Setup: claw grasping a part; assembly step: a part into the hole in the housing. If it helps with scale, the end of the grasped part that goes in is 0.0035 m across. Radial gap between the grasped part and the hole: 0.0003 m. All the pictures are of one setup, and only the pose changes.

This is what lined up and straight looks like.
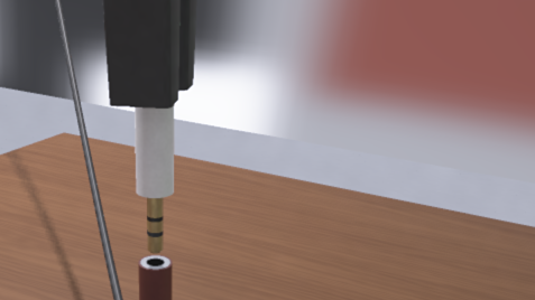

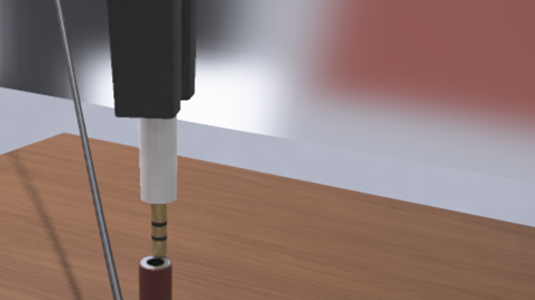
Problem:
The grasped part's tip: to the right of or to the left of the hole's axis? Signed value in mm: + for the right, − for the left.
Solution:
1

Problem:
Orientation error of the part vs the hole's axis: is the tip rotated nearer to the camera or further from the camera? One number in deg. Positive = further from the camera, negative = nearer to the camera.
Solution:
0

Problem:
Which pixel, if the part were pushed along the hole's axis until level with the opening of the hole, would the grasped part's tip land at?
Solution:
[159, 255]

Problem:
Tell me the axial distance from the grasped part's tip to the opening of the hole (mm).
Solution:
0 mm
